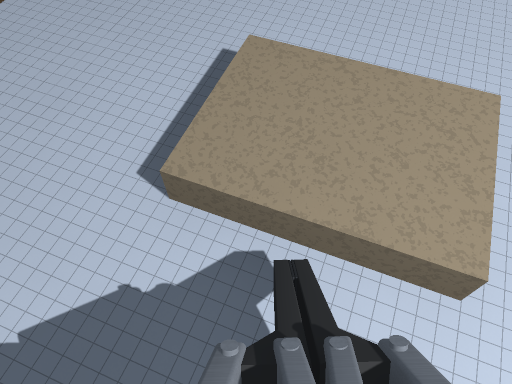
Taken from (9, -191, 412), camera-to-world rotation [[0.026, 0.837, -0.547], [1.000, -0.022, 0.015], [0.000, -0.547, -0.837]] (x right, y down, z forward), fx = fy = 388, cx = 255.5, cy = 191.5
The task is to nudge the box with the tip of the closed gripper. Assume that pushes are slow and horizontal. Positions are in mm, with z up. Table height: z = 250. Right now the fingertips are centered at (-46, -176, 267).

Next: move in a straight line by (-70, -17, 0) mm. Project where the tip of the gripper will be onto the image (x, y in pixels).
(244, 140)

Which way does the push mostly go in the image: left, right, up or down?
up

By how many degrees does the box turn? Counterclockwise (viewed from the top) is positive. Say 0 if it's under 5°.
-28

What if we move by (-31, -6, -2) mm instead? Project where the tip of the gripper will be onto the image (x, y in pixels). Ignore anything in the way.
(271, 210)

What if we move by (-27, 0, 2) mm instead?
(286, 214)
